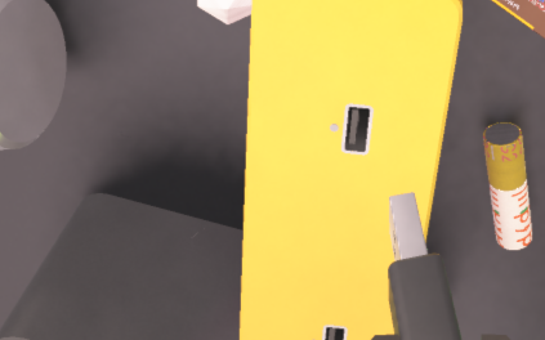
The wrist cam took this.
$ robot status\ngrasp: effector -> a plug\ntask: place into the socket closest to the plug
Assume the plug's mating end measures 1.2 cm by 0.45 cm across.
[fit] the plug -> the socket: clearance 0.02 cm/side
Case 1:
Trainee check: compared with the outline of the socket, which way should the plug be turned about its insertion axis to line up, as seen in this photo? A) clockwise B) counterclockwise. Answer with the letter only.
A

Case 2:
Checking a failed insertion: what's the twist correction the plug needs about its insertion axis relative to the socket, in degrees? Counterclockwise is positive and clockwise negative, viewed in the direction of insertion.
-8°

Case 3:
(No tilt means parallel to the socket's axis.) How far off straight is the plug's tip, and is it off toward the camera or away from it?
15°, toward the camera

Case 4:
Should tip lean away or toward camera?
away

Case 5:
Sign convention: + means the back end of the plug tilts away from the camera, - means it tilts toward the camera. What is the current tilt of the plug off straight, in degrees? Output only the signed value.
+15

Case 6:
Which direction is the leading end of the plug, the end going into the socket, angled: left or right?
left

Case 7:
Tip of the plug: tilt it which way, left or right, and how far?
15° to the right

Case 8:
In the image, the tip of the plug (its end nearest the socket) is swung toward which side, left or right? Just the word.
left

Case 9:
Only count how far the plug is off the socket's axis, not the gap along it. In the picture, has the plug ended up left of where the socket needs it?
No

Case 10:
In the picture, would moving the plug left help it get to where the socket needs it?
Yes

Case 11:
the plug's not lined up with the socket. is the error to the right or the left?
to the right

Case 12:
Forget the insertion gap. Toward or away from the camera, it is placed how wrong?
Too much toward the camera
